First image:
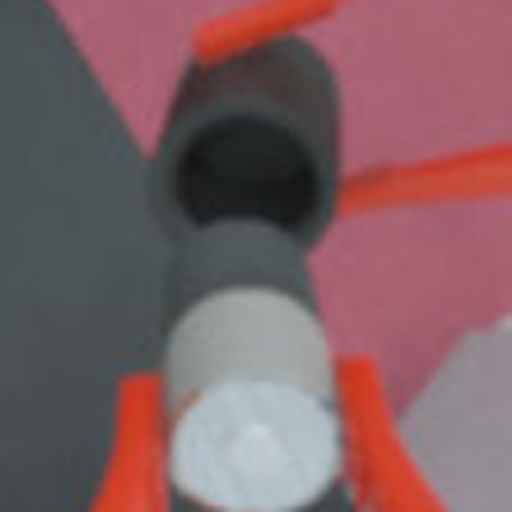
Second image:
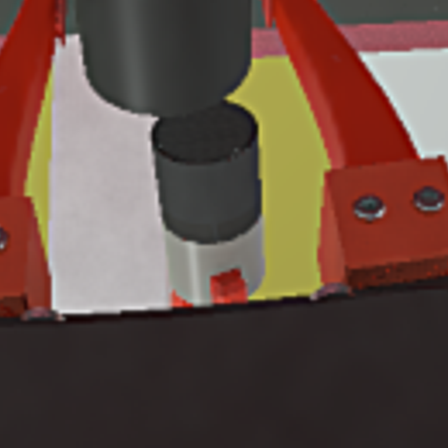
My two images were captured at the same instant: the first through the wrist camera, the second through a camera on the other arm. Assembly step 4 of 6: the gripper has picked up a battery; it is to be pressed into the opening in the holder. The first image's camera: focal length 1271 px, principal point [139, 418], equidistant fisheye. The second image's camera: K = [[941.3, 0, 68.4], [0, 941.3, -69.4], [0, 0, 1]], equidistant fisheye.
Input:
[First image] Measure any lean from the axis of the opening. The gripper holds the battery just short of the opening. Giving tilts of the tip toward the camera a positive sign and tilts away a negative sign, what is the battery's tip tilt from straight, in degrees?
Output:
-2°
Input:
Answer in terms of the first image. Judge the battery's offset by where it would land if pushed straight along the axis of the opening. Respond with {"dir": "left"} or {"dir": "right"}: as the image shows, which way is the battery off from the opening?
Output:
{"dir": "right"}
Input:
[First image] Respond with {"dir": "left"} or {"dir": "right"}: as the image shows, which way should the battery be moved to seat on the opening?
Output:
{"dir": "left"}
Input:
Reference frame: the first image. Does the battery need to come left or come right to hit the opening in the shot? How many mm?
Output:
Left, 2.3 mm
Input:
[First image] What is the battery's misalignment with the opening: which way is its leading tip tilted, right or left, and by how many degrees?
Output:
Left, 7 degrees
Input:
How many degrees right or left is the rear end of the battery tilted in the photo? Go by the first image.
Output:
7° right.
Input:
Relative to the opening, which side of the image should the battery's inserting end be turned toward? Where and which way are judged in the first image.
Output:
Right
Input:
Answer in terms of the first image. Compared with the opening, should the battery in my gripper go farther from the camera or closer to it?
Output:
It should go closer to the camera.
